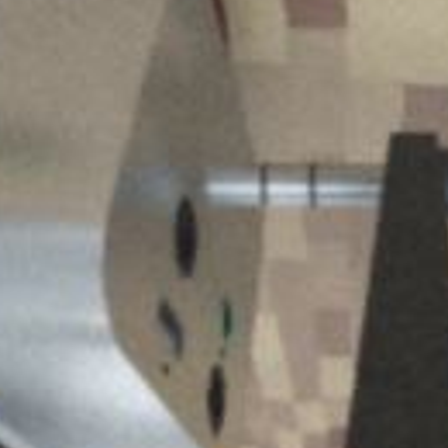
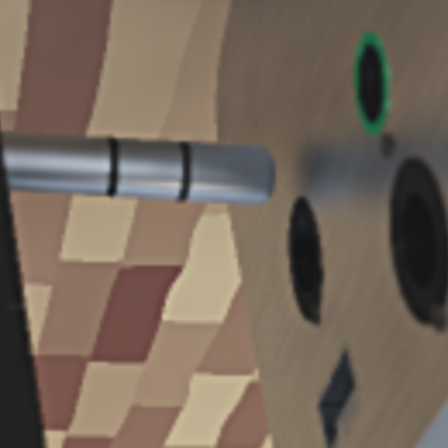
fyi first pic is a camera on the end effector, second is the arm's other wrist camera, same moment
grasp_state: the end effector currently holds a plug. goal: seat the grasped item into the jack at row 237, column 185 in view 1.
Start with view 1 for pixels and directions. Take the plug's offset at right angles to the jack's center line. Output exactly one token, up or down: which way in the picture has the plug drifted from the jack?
up
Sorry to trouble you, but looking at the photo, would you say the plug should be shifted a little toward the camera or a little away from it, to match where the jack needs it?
toward
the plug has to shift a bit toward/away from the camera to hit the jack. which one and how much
toward, 5.6 mm
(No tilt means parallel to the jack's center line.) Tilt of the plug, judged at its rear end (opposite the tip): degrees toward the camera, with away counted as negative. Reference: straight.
-5°
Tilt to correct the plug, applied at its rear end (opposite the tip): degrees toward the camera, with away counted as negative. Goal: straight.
5°
